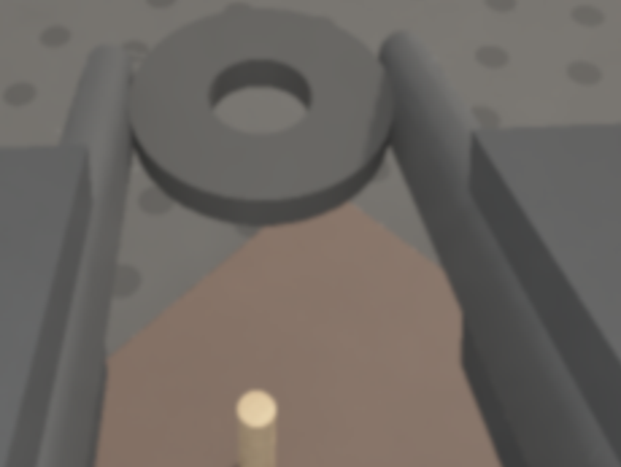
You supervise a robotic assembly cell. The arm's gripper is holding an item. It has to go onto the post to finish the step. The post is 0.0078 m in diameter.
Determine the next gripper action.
It's lined up and straight, so guide it straight on.

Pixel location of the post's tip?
[256, 408]

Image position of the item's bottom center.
[259, 123]

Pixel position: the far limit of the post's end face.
[256, 391]

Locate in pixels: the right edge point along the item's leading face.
[389, 123]

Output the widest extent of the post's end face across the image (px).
38

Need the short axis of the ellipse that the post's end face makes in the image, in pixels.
35

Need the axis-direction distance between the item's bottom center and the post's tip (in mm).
85.6

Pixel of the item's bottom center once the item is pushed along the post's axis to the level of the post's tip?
[259, 398]

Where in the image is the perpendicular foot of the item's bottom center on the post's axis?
[256, 134]
